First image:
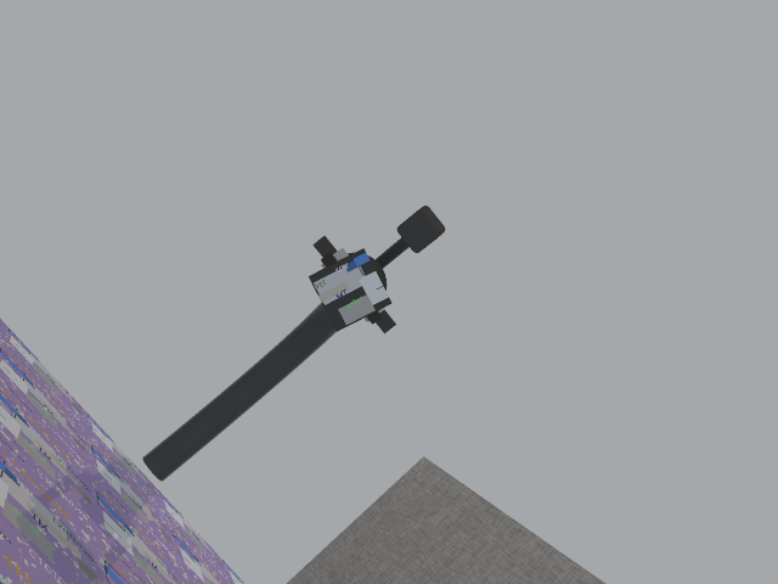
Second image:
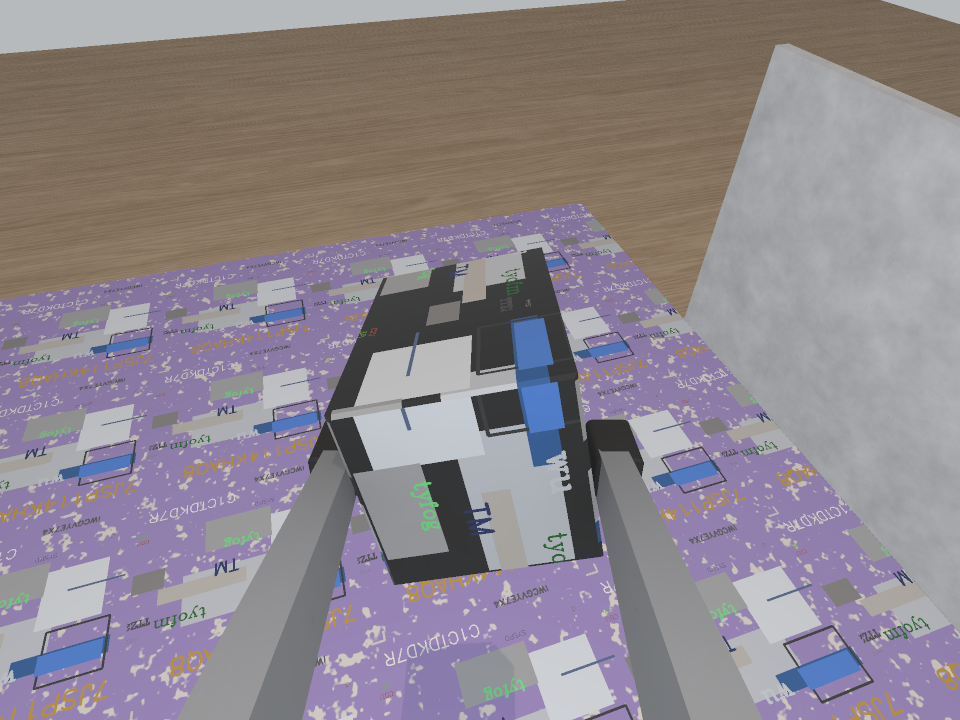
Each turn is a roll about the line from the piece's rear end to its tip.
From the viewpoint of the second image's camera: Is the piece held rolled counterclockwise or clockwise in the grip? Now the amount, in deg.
12 degrees counterclockwise

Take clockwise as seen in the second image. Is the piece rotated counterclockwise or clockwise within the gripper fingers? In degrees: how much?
12 degrees counterclockwise

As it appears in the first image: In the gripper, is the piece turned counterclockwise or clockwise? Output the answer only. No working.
clockwise

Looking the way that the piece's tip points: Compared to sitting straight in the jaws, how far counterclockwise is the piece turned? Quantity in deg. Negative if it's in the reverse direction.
12
